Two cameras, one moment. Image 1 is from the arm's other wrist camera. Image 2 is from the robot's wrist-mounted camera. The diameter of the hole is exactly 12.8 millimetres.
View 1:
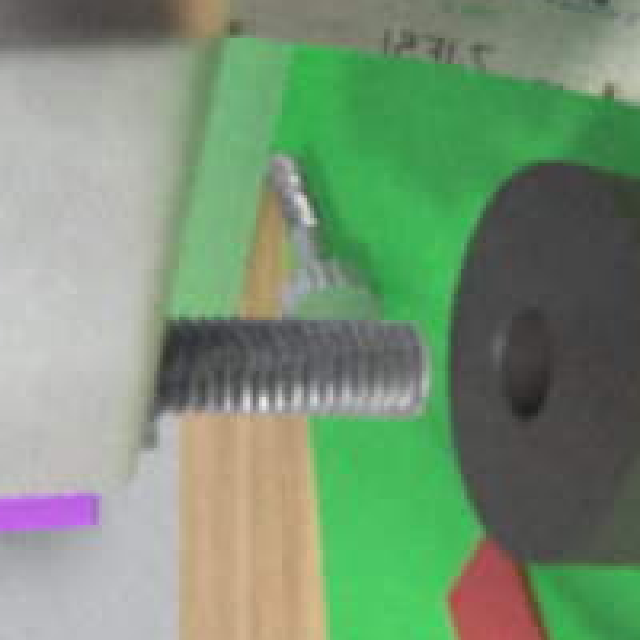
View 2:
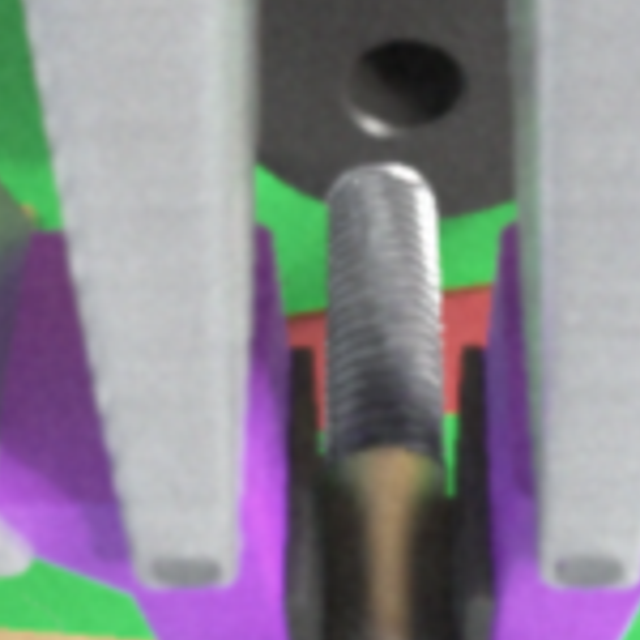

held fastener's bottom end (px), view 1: (413, 370)
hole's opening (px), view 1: (521, 362)
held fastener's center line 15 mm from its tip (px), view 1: (291, 367)
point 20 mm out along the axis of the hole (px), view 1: (359, 349)
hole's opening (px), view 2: (404, 89)
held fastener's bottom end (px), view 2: (379, 200)
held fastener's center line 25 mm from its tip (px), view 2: (383, 375)
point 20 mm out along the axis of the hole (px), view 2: (408, 210)
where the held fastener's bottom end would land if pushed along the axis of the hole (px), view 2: (379, 141)
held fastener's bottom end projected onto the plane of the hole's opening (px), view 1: (488, 377)
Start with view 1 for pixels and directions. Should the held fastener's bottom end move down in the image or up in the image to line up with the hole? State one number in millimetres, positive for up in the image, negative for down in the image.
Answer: 2.0
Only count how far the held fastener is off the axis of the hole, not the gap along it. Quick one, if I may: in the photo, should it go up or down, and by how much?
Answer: Up, 2.0 mm
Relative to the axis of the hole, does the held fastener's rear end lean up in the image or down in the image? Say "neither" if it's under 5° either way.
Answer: neither
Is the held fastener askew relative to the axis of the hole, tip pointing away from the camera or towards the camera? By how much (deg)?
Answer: 1° towards
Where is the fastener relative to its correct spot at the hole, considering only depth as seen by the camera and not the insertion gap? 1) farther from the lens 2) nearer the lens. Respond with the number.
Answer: 1
